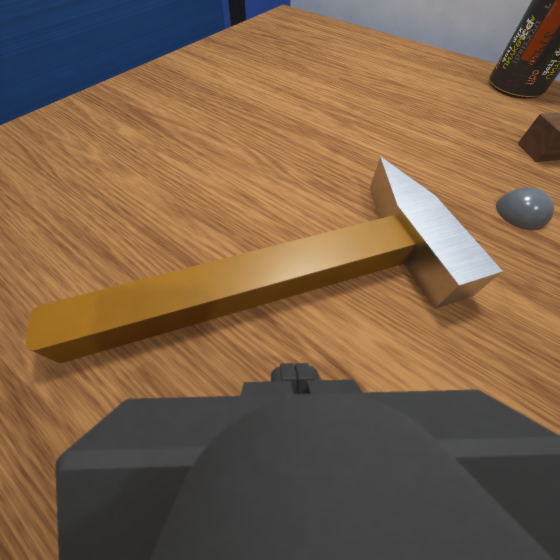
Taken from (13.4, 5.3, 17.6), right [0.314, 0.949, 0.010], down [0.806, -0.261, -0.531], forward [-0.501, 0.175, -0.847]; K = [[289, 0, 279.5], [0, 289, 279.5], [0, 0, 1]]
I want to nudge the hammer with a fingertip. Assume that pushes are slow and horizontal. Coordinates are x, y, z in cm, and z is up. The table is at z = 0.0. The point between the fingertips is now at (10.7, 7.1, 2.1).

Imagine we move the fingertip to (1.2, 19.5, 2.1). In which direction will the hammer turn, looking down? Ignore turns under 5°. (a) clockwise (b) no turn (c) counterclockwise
a
